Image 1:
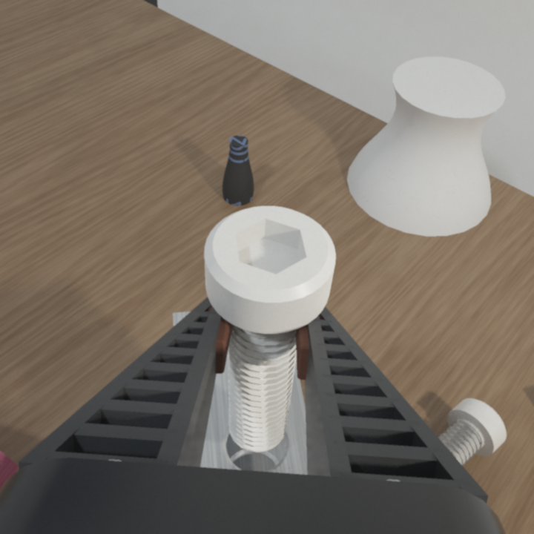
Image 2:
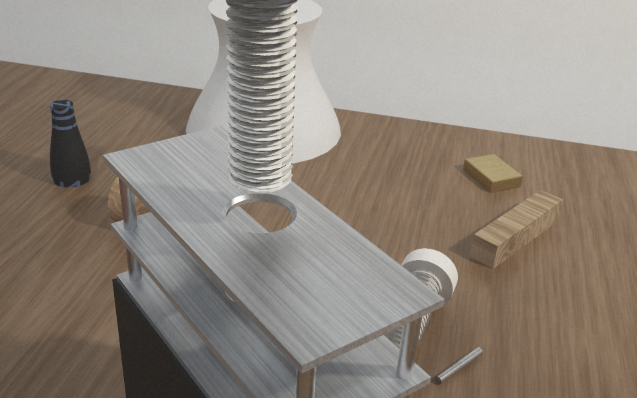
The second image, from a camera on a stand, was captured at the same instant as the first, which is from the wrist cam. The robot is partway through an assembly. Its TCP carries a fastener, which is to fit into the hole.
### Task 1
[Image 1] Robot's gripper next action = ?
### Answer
It's lined up and straight, so slide it straight in.
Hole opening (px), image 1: [255, 442]
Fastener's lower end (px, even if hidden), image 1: [257, 425]
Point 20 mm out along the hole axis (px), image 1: [257, 415]
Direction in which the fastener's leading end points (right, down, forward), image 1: [-0.05, 0.67, 0.74]
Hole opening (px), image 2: [259, 212]
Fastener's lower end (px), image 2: [260, 178]
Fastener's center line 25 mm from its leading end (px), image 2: [260, 103]
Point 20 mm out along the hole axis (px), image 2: [260, 156]
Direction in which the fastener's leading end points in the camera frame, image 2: [-0.05, 0.85, 0.52]
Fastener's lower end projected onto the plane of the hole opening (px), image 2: [259, 212]
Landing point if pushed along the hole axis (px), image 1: [256, 442]
